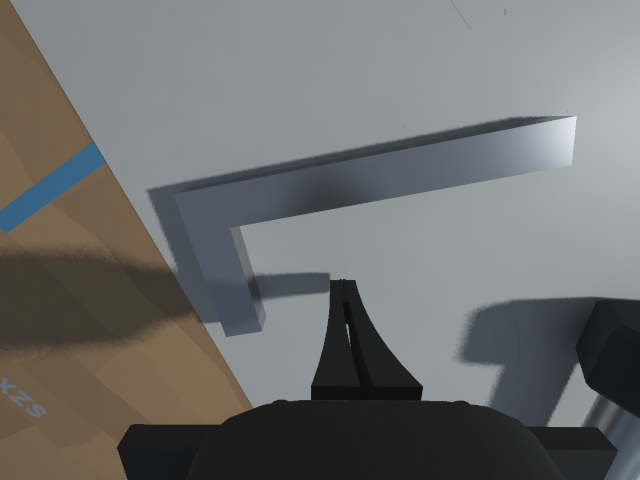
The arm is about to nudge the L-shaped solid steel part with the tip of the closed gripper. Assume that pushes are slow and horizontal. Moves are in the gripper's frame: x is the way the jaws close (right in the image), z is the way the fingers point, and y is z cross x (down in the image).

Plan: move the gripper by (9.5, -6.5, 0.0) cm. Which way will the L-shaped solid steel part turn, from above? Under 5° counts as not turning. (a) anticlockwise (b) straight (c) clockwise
b

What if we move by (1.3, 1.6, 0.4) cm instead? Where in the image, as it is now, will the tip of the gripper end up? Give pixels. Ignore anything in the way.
(368, 314)

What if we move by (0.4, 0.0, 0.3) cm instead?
(349, 286)
